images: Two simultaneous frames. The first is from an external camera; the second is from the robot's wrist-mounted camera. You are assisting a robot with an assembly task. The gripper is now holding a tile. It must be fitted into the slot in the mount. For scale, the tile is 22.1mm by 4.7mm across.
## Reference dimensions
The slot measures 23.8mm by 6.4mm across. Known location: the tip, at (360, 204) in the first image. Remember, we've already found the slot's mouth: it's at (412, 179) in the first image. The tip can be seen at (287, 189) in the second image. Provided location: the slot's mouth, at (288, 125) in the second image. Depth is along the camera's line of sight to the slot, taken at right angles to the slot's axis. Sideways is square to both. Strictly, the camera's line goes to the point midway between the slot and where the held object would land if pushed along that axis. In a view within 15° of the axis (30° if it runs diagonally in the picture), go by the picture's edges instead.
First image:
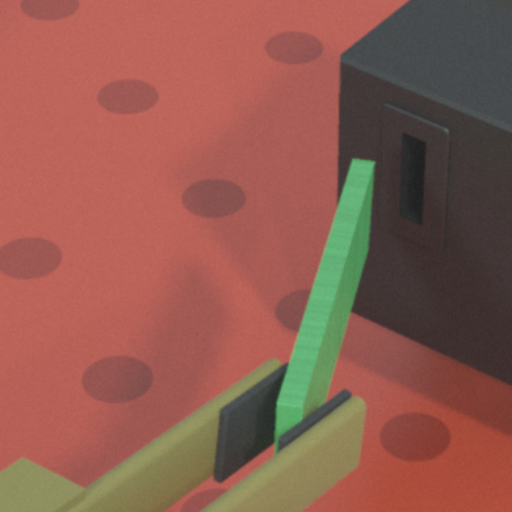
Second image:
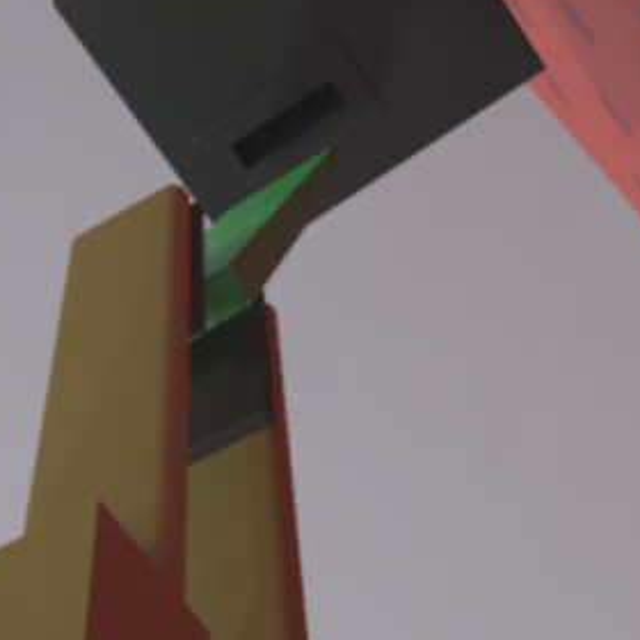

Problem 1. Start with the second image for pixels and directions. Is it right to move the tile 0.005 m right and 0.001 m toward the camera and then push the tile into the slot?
No. Swing the tile's rear end 11 degrees right and 25 degrees away from the camera, pivoting on its tip. Then make that move, and slide it straight in.
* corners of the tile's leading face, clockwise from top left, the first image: (353, 158), (374, 161), (368, 249), (346, 246)
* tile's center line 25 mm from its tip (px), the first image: (343, 263)
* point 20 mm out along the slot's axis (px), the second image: (312, 171)
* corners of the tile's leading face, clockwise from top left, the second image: (229, 209), (331, 146), (346, 169), (243, 232)
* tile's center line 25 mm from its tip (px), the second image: (263, 215)
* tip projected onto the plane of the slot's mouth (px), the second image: (265, 142)
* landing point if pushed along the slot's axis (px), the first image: (411, 159)
